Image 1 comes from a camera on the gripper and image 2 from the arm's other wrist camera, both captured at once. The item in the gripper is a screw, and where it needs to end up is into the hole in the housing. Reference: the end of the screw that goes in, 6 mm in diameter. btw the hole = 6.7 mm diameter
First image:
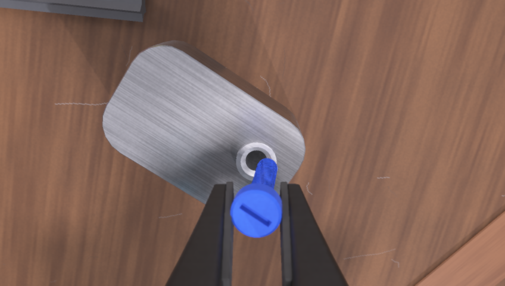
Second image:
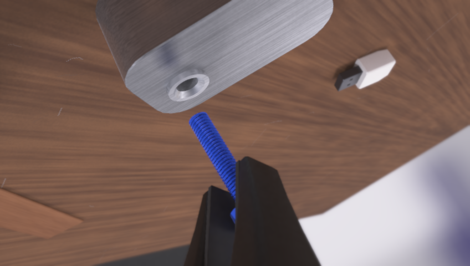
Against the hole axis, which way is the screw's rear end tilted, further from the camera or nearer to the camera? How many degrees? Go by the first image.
Nearer, 1°
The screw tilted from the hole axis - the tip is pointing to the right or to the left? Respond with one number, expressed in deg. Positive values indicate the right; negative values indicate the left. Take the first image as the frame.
6
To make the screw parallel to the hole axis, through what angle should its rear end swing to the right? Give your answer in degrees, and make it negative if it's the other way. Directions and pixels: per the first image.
6
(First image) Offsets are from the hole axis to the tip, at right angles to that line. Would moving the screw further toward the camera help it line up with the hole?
No
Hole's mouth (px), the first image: (256, 162)
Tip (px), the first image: (267, 167)
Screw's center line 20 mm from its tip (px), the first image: (261, 192)
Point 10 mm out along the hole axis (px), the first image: (256, 172)
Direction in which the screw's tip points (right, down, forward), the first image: [0.10, -0.26, 0.96]
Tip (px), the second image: (197, 118)
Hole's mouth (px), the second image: (189, 88)
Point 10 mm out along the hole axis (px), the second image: (203, 116)
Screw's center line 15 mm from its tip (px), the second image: (223, 160)
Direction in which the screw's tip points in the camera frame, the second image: [-0.49, -0.77, 0.40]
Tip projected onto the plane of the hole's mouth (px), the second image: (186, 95)
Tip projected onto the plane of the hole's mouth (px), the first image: (266, 158)
